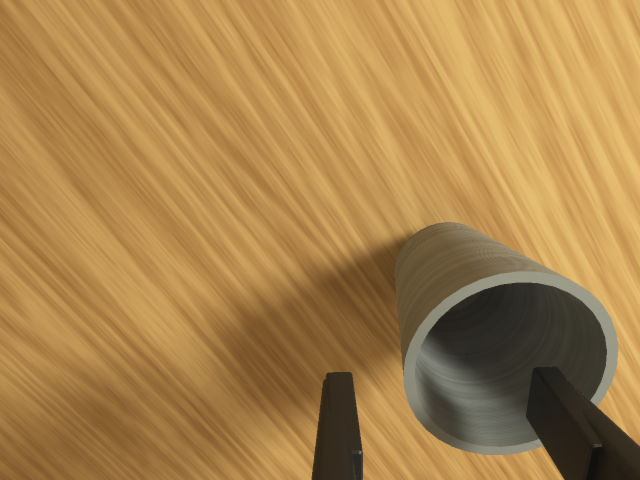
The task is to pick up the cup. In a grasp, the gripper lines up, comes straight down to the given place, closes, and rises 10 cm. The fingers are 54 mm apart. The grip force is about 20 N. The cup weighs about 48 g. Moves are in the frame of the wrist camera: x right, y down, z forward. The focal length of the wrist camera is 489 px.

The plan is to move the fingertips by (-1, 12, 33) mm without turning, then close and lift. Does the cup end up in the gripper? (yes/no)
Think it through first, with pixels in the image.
Open fingertips: (343, 399) and (487, 396)
Their height above the table: 57 mm
Way in: a finger hits the cup at (510, 453).
Answer: no

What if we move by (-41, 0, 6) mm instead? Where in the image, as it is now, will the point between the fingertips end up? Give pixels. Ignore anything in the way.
(308, 389)

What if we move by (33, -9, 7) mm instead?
(539, 359)

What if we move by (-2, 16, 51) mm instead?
(404, 393)

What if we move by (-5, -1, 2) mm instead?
(423, 389)

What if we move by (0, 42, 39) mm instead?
(415, 471)

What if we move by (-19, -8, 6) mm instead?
(377, 365)

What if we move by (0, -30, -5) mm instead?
(444, 299)

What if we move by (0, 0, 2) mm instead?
(438, 392)
